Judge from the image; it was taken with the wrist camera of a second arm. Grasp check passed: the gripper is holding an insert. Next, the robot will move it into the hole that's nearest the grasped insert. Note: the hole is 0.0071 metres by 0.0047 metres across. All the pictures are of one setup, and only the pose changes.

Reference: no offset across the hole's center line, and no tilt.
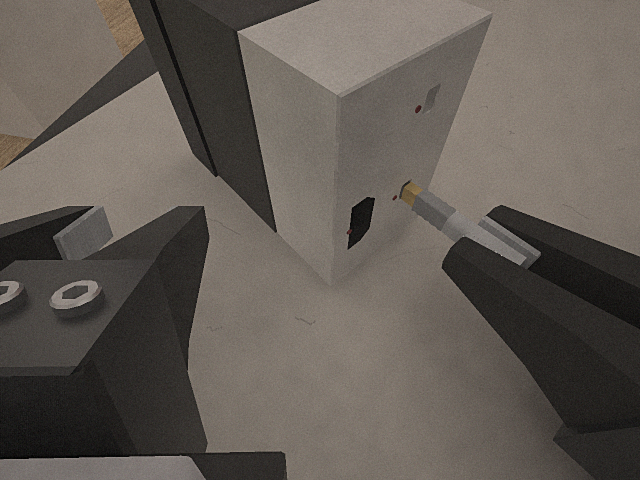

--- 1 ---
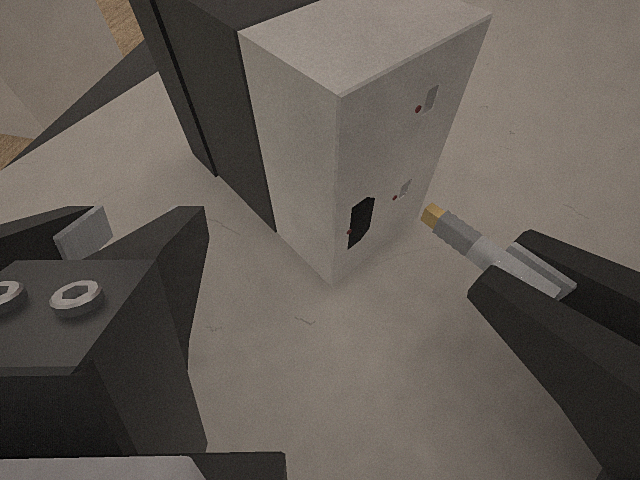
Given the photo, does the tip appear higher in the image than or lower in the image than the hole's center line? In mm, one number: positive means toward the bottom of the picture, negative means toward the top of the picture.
1.6
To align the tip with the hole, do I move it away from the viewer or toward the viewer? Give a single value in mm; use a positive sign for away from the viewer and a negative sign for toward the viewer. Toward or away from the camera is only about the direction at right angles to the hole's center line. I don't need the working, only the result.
3.2

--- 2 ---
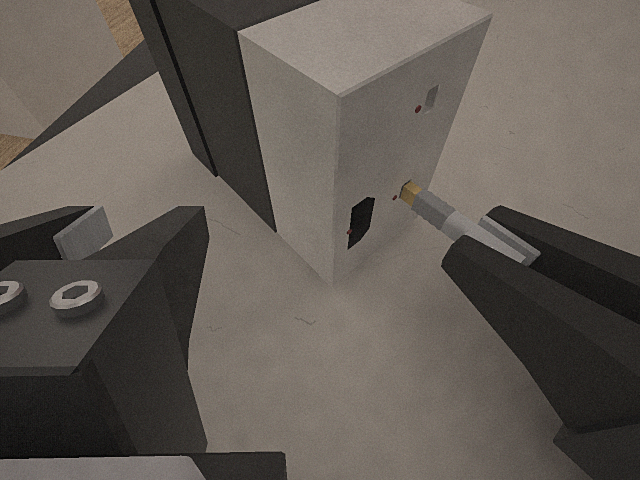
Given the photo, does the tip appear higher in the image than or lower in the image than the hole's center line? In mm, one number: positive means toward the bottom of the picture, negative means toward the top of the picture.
0.0
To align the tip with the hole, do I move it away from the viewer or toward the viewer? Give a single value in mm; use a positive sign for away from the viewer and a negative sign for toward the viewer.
0.1

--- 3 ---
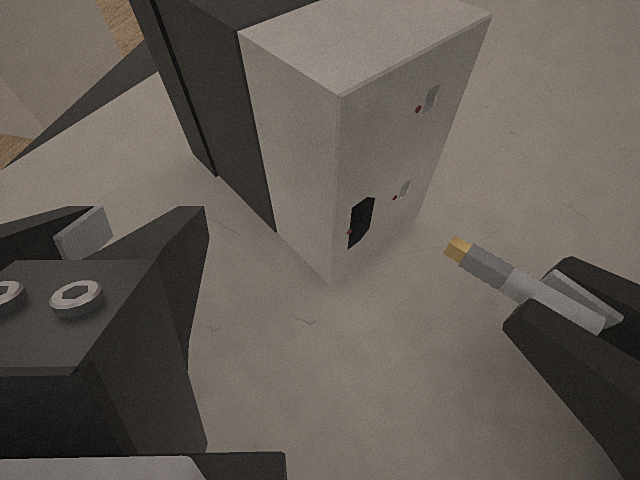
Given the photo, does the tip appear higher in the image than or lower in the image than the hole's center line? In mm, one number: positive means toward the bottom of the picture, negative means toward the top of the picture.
5.7
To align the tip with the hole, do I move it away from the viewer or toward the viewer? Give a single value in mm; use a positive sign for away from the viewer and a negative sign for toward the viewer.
4.0

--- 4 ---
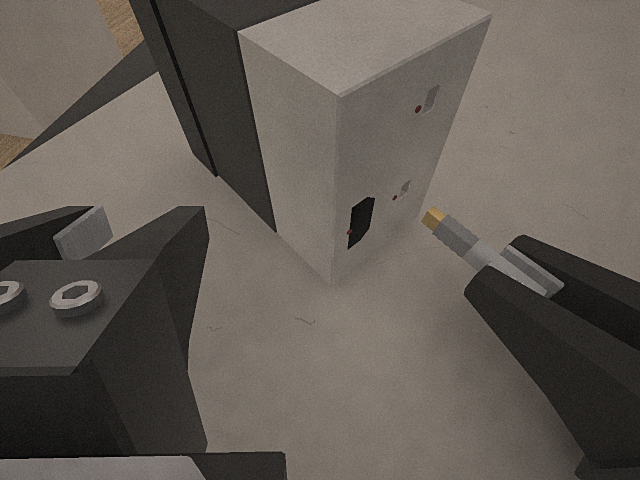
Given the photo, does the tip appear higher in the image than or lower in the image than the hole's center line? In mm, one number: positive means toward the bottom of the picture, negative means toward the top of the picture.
2.2
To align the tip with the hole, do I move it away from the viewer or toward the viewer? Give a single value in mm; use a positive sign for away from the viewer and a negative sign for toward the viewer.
-4.0

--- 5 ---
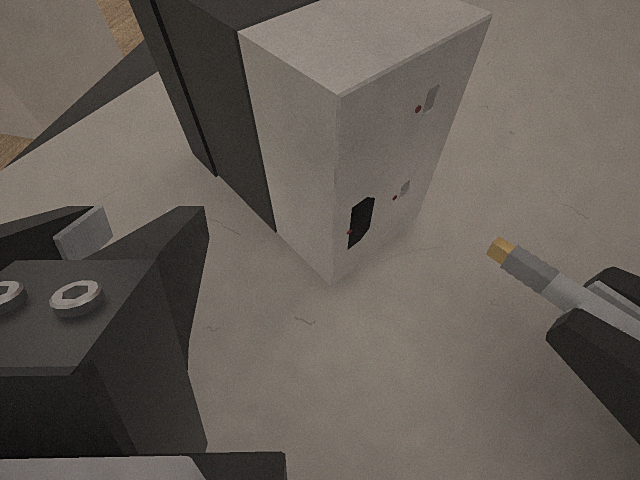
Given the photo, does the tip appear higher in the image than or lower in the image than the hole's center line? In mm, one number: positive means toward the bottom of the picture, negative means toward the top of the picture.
-1.8
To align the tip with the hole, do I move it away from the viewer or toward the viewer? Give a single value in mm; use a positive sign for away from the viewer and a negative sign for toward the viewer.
-3.4

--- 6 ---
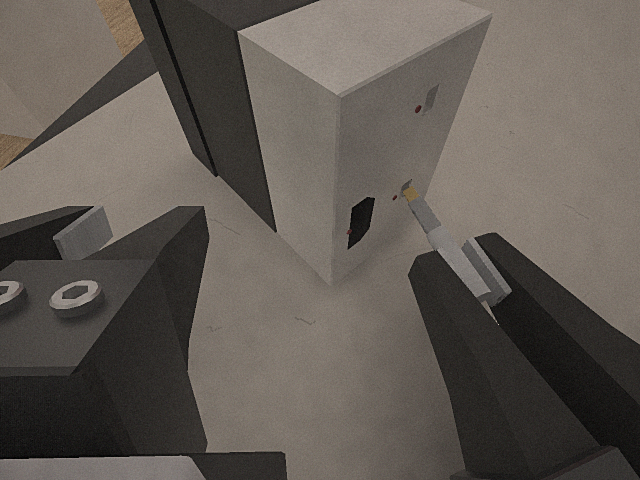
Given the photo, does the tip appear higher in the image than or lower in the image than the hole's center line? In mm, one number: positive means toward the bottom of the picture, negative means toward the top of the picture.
0.0
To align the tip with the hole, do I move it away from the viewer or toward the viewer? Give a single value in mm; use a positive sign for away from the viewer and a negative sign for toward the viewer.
0.2
